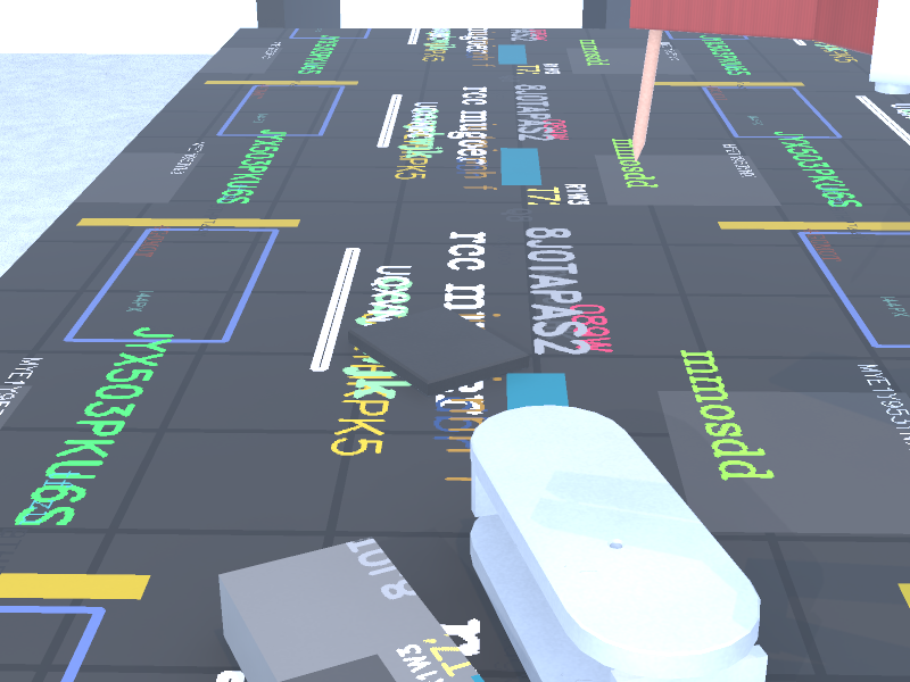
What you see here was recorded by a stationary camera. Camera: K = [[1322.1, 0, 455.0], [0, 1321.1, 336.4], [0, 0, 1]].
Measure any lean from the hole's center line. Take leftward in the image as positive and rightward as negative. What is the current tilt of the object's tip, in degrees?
5.6°
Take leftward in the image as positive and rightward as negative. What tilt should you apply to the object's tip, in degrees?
-5.6°
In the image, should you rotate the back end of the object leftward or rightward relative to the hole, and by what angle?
Leftward, 5.6°
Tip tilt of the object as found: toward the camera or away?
As found, the tip is tilted 1.8° toward the camera.
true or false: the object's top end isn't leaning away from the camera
false
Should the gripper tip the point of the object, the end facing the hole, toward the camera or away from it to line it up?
Away from it
